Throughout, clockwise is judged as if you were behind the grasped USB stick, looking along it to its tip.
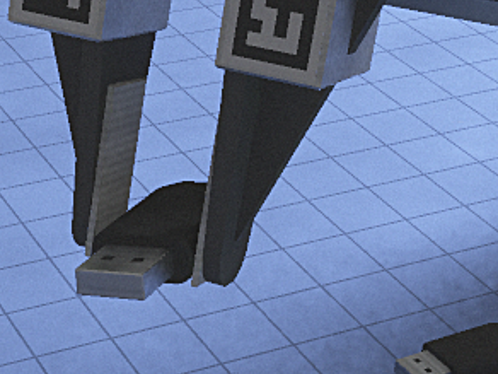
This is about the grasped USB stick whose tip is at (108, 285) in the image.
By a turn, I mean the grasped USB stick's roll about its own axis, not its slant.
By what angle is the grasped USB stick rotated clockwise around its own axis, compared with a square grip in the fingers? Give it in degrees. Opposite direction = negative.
11
